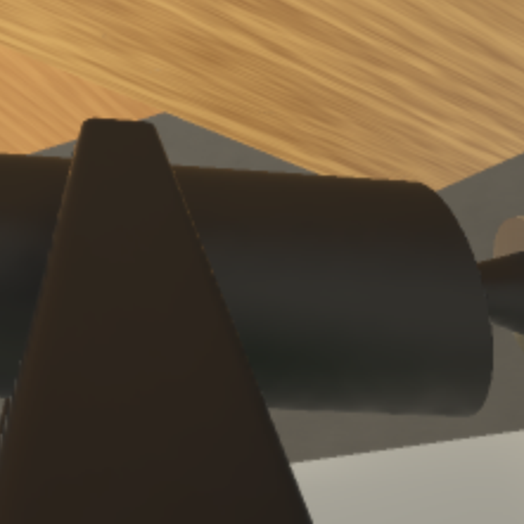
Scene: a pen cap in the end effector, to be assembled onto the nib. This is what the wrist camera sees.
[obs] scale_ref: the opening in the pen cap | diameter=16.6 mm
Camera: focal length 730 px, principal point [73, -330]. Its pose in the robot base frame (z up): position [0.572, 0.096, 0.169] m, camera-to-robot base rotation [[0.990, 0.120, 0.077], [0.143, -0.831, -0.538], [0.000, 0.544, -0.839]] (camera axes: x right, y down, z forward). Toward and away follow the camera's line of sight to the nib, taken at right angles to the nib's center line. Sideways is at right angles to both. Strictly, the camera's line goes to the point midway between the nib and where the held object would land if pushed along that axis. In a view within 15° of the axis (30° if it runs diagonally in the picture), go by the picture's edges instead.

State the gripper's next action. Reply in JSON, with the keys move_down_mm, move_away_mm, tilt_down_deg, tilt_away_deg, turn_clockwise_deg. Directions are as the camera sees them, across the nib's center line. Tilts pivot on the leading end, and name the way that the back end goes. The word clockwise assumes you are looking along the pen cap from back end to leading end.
{"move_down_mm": 0.0, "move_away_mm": 0.0, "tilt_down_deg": 0, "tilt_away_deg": 0, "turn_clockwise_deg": 0}
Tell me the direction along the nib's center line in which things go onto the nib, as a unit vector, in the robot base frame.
[1.00, 0.00, 0.00]
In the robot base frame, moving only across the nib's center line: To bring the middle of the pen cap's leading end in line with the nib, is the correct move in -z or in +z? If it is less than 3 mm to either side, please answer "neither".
neither
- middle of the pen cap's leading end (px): [436, 290]
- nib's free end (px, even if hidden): [474, 292]
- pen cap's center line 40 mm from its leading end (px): [79, 269]
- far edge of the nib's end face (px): [462, 291]
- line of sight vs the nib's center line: 59°
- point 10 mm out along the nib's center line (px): [388, 287]
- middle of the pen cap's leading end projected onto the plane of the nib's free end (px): [474, 292]
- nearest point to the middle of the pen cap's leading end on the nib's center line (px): [436, 290]
